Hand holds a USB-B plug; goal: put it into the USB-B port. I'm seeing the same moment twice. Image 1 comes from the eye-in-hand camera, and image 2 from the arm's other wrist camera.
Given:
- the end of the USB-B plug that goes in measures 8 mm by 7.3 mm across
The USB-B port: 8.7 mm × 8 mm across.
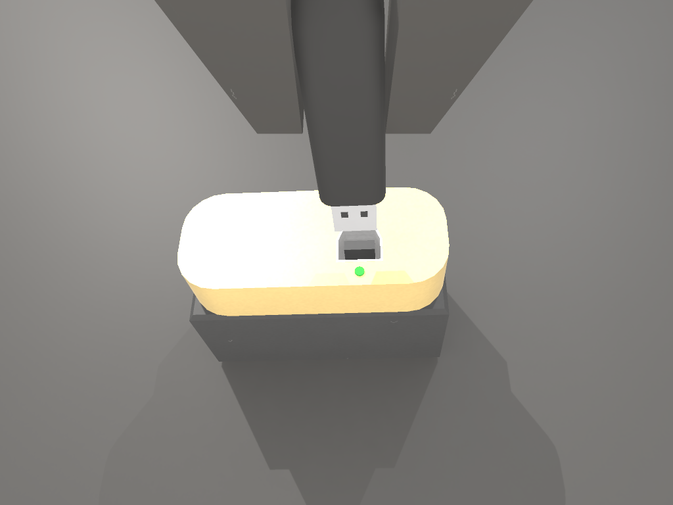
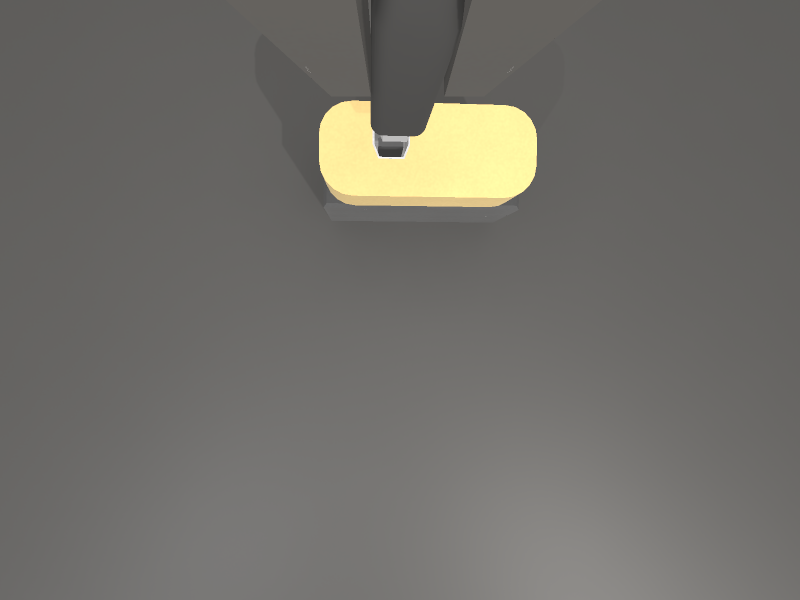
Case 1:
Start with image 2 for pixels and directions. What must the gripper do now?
It's lined up and straight, so push it straight in.
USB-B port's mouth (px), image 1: (359, 242)
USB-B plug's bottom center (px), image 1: (355, 215)
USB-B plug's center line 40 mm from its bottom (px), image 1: (341, 45)
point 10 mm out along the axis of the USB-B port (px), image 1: (357, 215)
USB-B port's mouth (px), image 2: (391, 141)
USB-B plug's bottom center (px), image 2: (394, 125)
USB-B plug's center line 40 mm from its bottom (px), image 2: (412, 16)
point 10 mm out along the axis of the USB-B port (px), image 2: (393, 126)
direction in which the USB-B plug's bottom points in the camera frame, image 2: [-0.07, -0.06, 1.00]
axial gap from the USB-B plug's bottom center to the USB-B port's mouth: 10 mm
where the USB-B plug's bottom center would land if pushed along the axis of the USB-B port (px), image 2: (392, 140)
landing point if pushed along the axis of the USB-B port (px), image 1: (358, 243)
